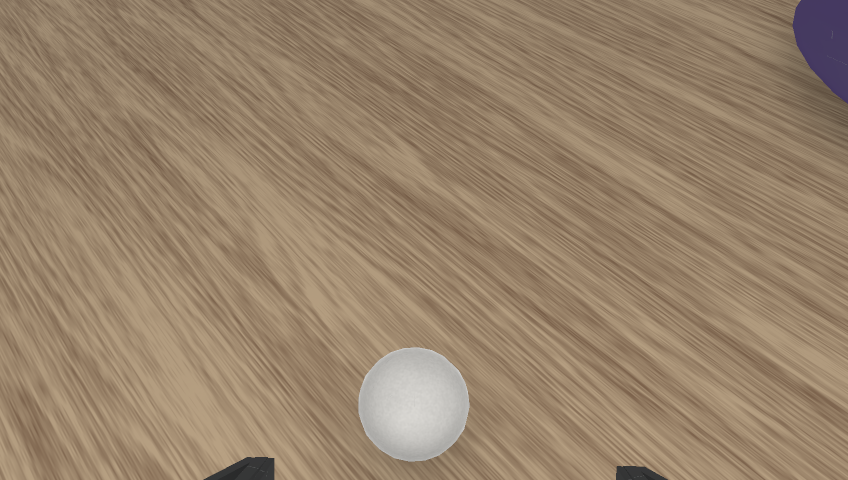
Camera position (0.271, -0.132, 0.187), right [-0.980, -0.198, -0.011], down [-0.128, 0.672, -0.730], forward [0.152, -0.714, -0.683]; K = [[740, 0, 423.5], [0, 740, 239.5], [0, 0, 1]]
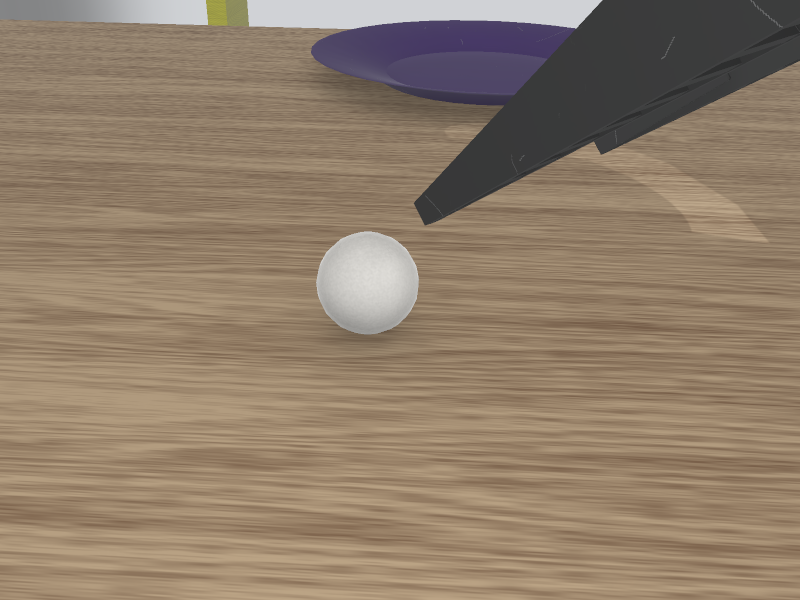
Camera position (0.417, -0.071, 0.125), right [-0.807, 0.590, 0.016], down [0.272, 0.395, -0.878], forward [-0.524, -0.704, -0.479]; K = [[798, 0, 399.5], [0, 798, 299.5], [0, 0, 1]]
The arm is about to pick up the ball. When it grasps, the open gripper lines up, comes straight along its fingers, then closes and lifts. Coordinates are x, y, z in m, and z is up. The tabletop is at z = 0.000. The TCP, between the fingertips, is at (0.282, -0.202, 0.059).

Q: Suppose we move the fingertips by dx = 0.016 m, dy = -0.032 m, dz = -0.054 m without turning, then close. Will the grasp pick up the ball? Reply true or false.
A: false

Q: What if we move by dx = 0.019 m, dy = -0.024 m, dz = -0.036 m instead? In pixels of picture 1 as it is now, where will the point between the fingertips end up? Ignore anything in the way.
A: (385, 452)
